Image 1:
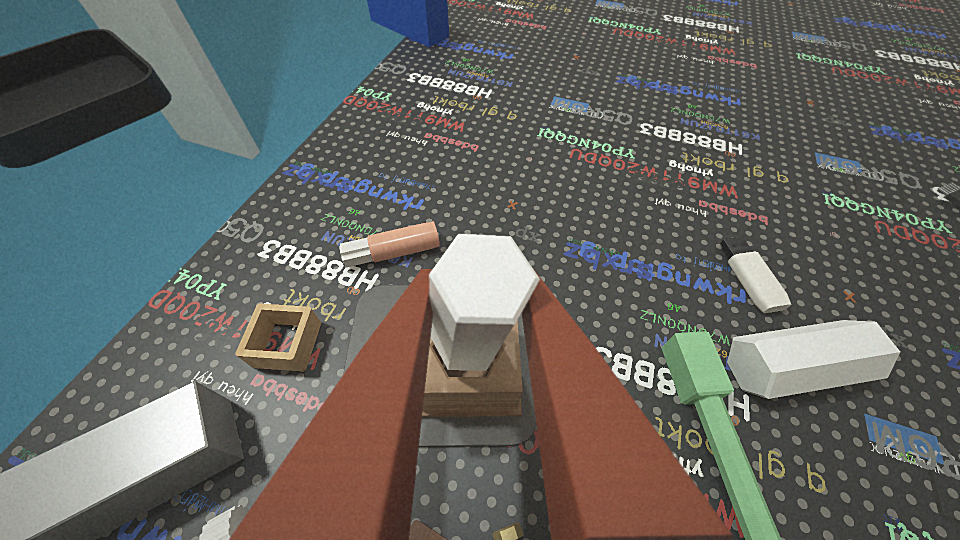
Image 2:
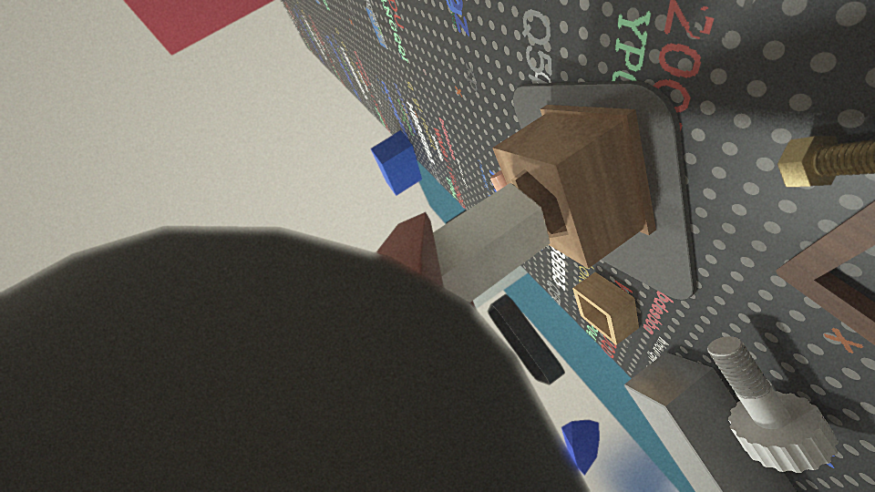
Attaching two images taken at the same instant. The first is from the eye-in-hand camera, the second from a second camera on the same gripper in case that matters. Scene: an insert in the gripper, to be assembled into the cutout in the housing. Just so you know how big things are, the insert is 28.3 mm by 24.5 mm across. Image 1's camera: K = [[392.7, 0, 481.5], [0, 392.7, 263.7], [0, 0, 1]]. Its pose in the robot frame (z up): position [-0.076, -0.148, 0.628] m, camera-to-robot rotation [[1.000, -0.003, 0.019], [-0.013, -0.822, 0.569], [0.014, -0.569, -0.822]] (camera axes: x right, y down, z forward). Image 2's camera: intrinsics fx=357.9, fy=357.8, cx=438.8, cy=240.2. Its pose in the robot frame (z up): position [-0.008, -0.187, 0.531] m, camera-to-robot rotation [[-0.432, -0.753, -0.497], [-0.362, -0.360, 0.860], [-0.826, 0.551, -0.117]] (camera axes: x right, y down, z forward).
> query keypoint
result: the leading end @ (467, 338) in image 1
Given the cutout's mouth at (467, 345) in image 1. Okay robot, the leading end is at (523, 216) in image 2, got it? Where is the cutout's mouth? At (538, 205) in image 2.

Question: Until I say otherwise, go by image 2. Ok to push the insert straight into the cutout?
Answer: Not yet. Swing the insert's rear end 10 degrees further from the camera, pivoting on its leading end. Then guide it straight in.
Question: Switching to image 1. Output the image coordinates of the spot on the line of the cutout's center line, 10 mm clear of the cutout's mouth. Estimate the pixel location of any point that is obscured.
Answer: (467, 335)
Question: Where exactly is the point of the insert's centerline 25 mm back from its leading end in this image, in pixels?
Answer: (473, 318)
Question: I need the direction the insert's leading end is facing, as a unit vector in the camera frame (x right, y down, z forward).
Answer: [-0.11, 0.44, 0.89]
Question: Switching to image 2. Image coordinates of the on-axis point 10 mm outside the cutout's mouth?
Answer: (516, 220)
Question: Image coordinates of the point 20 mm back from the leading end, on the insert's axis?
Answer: (480, 245)
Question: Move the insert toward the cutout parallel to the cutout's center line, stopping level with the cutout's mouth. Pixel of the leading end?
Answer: (538, 205)
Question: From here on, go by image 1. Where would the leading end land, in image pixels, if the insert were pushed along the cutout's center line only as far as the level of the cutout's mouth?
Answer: (467, 345)
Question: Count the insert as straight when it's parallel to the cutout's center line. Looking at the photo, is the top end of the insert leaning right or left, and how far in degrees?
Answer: Right, 5°
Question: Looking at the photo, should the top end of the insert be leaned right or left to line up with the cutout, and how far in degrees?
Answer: Left, 5°
